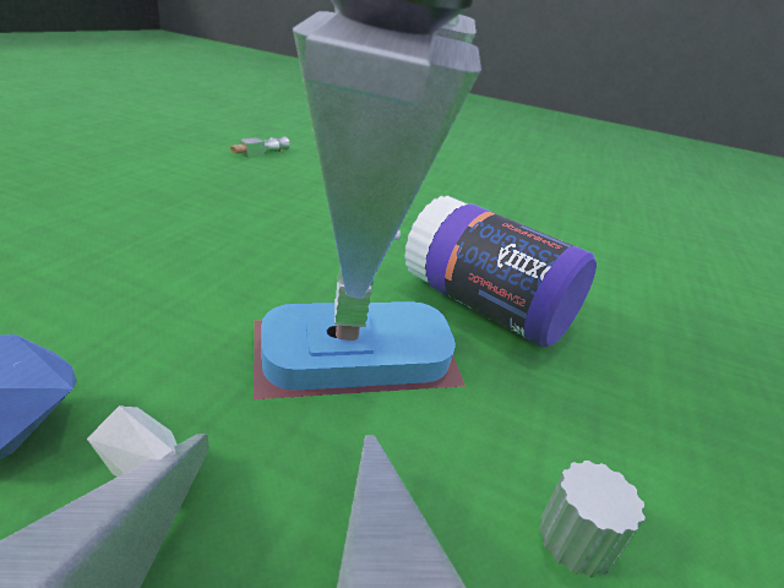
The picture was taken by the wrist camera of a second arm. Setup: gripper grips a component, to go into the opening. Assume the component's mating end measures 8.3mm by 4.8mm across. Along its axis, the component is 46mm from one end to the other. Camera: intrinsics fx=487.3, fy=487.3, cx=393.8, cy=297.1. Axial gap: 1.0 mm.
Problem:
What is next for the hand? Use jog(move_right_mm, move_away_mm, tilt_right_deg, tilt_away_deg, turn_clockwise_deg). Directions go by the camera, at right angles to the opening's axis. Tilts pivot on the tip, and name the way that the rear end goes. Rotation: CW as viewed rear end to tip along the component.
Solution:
jog(-2.7, 3.0, 0, -7, -7)
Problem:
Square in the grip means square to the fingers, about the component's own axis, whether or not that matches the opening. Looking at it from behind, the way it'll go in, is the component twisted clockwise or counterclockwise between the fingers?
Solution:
counterclockwise
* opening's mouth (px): [340, 331]
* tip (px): [347, 336]
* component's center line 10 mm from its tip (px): [350, 313]
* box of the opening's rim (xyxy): [327, 325, 353, 337]
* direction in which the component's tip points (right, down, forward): [-0.16, 0.84, 0.52]
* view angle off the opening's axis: 46.4 deg
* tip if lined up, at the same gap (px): [340, 329]
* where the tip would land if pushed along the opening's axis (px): [346, 338]
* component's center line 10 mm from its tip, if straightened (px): [350, 315]
